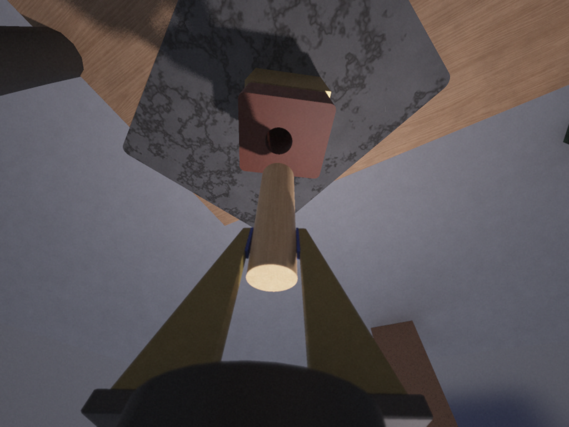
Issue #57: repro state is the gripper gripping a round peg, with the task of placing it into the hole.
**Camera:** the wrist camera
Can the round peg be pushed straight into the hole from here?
Not yet. Tilt the round peg's back end 3° towards the camera, pivoting on its tip. Shift the round peg 2 mm left and 13 mm towards the camera. Then guide it straight in.
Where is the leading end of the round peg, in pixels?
[278, 176]
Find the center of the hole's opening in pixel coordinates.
[278, 141]
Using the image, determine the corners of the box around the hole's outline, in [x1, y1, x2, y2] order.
[264, 127, 292, 154]
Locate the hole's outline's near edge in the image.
[279, 127]
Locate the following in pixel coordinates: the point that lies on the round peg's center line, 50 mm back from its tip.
[275, 211]
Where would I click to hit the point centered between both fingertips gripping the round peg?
[274, 231]
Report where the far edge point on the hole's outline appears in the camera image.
[277, 154]
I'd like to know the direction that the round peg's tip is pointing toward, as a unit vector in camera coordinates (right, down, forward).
[0.01, -0.68, 0.73]
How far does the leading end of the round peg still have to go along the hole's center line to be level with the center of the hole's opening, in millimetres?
Can't tell exactly at this size: probably 38 to 65 mm. A closer look would settle it.
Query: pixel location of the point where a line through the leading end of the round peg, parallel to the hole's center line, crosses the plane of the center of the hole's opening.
[279, 152]
